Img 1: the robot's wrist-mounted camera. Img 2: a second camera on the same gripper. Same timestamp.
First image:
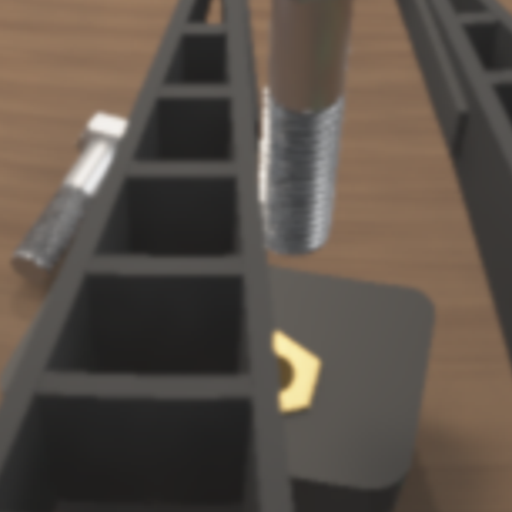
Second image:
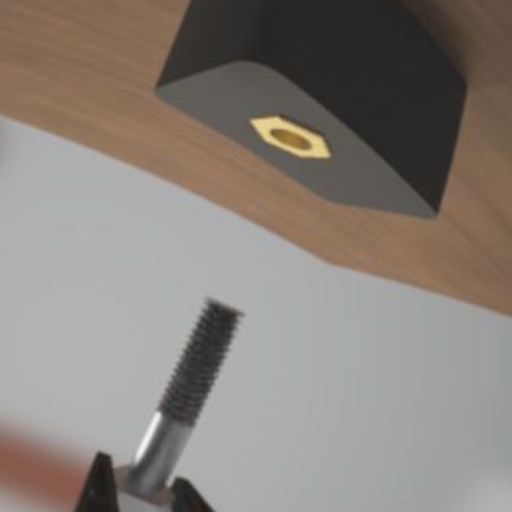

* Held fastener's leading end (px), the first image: [293, 233]
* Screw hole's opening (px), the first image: [264, 373]
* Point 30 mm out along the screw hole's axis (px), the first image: [274, 263]
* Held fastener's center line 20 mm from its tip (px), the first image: [302, 129]
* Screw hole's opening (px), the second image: [290, 139]
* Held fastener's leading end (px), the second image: [225, 304]
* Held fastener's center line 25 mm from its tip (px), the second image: [179, 409]
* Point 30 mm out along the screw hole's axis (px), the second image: [246, 259]
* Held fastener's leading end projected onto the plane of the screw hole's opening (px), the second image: [291, 132]
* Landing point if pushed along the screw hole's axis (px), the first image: [277, 390]

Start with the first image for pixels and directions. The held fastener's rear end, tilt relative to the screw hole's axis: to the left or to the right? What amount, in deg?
0°

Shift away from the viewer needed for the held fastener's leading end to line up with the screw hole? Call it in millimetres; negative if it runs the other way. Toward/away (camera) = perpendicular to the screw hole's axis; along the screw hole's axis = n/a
4

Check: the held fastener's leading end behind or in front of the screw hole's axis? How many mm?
4 mm in front
